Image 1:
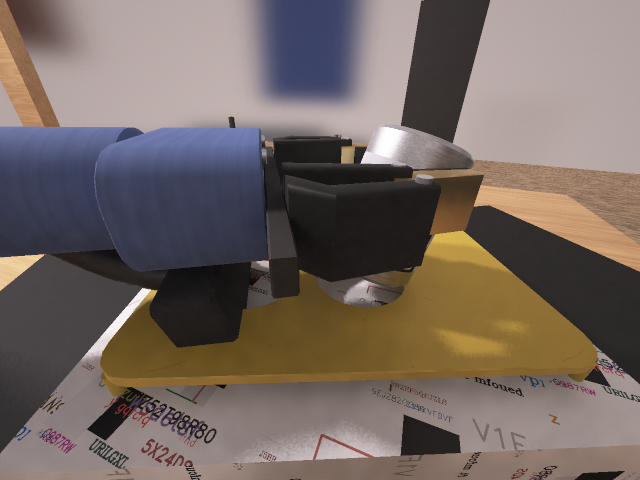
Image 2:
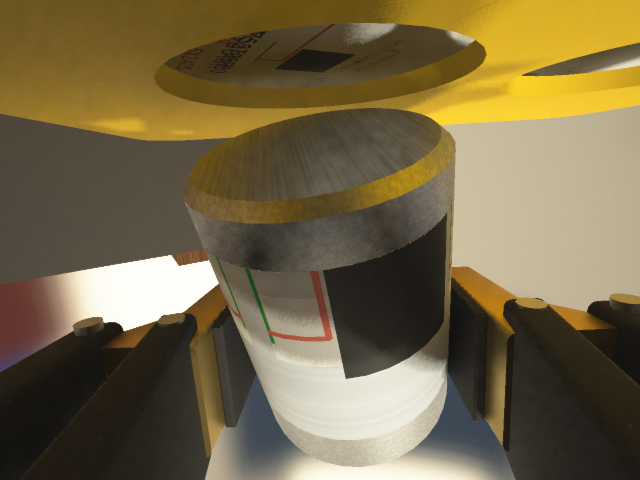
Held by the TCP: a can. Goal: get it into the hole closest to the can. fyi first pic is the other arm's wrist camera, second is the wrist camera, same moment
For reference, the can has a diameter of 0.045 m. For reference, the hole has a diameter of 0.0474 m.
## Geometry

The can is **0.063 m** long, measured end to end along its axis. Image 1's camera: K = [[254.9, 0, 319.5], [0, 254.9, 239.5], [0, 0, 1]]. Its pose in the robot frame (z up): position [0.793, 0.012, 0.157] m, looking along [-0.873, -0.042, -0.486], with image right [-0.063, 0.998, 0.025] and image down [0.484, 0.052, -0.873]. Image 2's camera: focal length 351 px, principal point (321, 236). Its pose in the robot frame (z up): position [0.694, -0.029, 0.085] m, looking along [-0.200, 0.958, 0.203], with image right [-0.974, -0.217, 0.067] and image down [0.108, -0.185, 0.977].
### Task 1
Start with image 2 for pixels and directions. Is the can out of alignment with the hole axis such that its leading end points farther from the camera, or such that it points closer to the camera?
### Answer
Closer
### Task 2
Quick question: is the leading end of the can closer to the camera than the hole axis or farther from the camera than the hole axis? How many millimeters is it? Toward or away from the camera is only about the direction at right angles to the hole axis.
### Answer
2.0 mm farther
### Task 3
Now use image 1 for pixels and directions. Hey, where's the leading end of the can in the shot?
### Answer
(366, 263)
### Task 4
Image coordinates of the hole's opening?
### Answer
(359, 275)
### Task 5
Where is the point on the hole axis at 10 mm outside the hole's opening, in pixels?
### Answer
(361, 260)
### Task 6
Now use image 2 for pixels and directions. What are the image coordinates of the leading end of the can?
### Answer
(312, 143)
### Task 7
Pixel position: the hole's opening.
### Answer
(319, 83)
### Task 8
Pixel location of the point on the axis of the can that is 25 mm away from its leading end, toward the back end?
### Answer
(334, 261)
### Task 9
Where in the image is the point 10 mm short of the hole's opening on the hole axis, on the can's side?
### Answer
(323, 148)
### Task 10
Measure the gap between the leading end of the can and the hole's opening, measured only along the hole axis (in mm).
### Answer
8.9
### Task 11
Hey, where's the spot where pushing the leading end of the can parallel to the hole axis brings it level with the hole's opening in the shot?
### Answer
(308, 86)
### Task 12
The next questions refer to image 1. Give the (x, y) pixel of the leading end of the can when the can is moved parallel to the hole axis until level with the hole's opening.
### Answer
(364, 277)
